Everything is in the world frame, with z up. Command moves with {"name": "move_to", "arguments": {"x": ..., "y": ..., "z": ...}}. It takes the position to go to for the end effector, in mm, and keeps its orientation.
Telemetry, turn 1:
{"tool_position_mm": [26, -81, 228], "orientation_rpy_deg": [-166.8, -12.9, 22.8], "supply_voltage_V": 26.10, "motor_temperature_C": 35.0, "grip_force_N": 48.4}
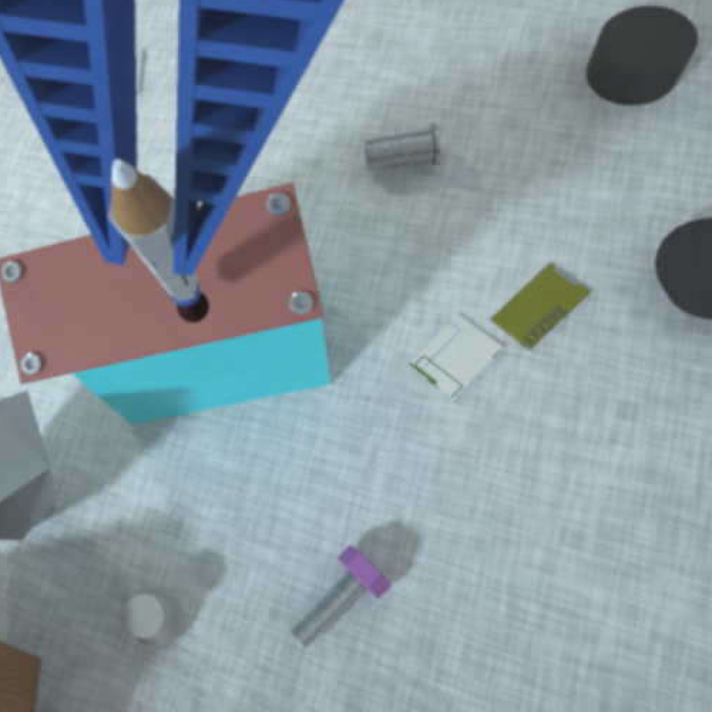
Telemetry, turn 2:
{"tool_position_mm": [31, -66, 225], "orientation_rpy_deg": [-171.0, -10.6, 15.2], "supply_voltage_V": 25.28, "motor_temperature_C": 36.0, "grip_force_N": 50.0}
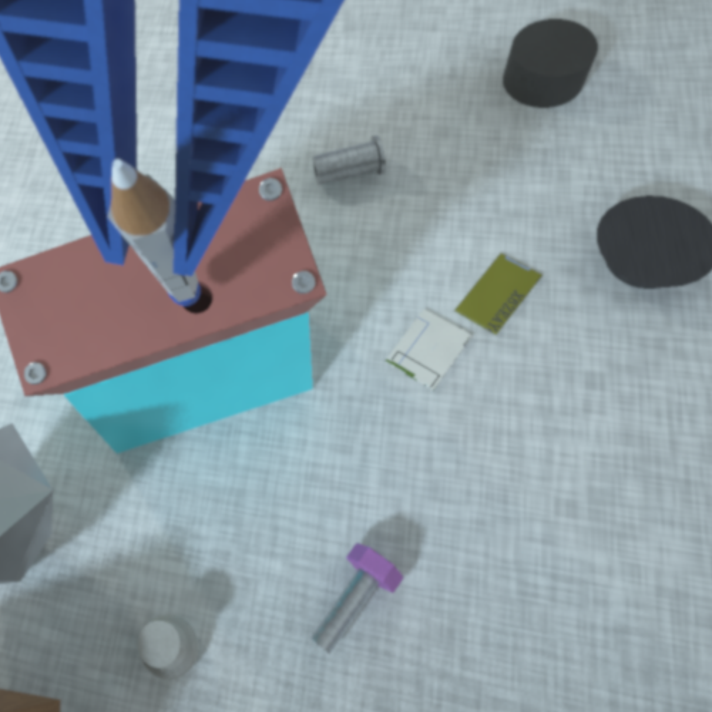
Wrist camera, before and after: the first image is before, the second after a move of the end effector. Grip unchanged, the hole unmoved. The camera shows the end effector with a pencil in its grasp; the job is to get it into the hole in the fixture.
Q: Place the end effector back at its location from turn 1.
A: {"name": "move_to", "arguments": {"x": 26, "y": -81, "z": 228}}
